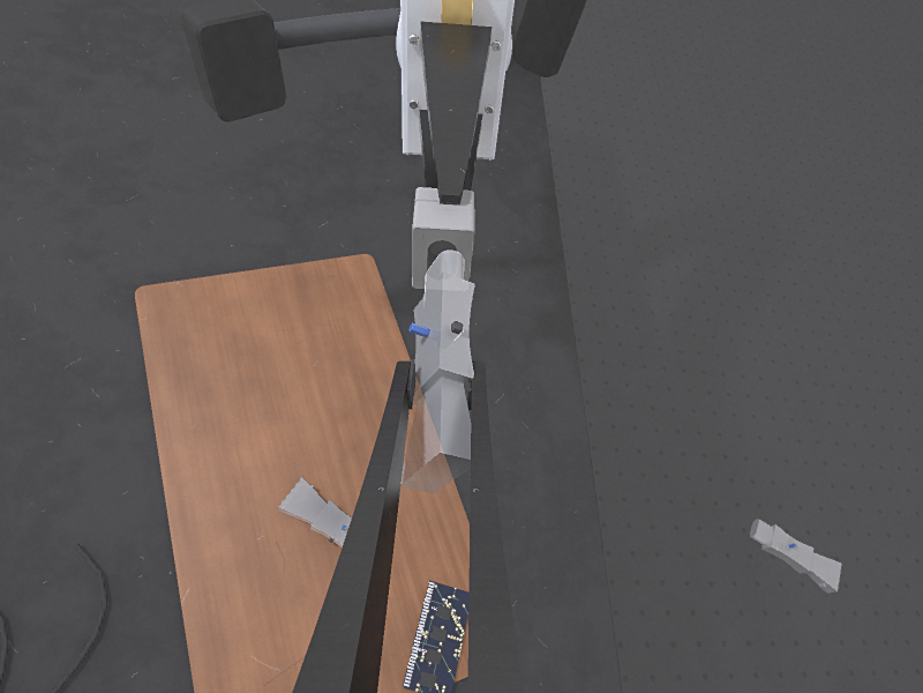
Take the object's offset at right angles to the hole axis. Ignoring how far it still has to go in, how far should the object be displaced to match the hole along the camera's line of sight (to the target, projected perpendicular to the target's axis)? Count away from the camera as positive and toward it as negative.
+11.5 mm

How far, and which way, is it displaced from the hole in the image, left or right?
1.0 mm right

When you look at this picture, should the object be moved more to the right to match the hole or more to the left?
left

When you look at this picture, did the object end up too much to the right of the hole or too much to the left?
right

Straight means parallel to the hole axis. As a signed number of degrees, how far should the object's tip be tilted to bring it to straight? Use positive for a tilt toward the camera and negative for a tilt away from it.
-4°

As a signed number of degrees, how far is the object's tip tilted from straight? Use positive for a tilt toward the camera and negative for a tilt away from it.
+4°

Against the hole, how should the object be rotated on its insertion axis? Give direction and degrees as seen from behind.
Anticlockwise 25°

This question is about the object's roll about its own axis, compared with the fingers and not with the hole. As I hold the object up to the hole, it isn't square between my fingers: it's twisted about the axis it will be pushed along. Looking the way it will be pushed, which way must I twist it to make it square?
Counterclockwise

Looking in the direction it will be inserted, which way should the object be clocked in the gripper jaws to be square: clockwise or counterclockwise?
Counterclockwise
